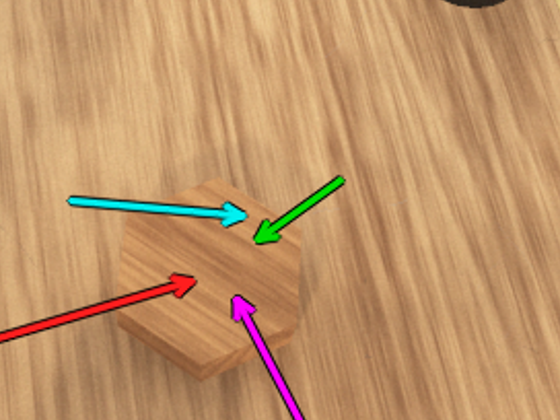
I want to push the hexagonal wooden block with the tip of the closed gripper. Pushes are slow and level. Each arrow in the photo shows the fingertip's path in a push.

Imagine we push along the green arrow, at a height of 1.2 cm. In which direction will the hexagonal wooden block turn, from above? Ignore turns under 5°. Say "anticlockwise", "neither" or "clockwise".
neither
